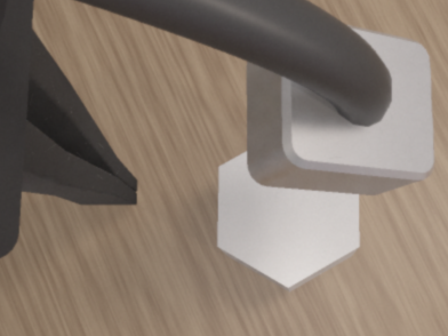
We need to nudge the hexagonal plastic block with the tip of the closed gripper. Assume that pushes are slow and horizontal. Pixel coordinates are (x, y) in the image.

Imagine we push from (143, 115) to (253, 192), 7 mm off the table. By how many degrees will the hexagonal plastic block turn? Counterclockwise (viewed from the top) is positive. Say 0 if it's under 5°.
0
